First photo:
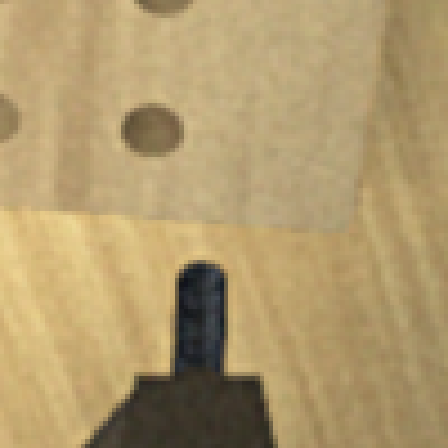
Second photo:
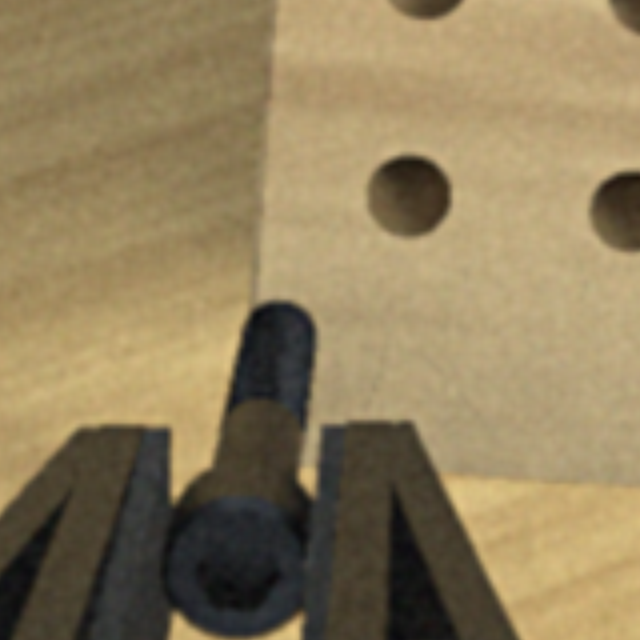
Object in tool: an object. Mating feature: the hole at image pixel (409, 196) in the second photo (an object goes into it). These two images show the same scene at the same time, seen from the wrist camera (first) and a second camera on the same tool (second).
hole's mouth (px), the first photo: [152, 131]
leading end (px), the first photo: [201, 280]
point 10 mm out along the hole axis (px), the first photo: [147, 209]
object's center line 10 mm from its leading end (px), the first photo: [198, 366]
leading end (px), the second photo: [279, 334]
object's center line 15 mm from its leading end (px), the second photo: [256, 465]
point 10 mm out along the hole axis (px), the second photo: [406, 260]
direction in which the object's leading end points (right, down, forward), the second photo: [-0.03, -0.14, 0.99]
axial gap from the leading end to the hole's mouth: 9.9 mm
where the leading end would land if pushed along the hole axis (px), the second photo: [292, 266]
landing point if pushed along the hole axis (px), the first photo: [204, 202]

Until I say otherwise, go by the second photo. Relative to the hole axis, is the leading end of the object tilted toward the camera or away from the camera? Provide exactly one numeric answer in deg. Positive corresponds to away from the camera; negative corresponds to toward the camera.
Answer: 0

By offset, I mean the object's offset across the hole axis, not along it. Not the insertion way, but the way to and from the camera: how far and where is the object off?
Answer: 4.6 mm too far from the camera

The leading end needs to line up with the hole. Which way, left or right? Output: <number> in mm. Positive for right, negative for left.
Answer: 5.9

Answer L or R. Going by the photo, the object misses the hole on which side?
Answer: L
